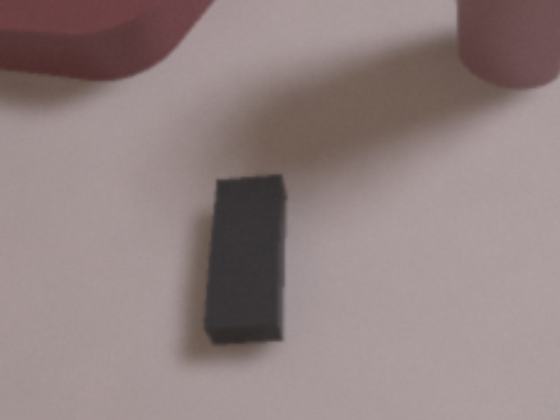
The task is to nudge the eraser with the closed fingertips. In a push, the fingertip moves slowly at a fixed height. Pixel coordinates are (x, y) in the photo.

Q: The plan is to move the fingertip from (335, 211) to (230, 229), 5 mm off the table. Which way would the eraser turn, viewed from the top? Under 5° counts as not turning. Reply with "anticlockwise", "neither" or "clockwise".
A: anticlockwise

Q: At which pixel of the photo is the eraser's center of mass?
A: (247, 256)

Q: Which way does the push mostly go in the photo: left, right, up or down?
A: left
